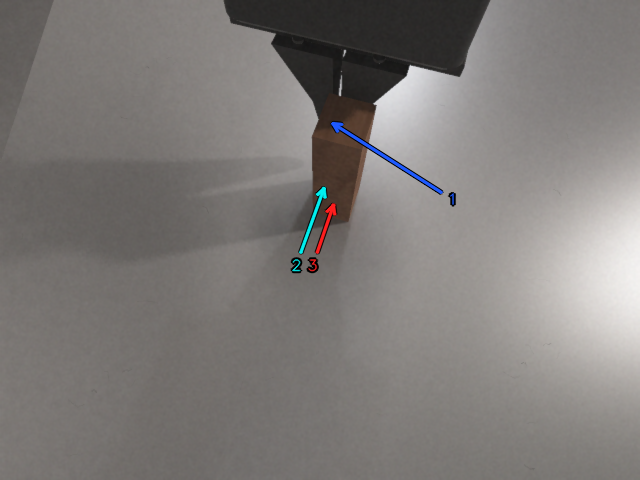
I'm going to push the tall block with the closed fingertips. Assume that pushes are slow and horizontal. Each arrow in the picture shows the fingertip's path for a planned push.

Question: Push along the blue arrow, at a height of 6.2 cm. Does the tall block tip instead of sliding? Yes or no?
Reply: Yes
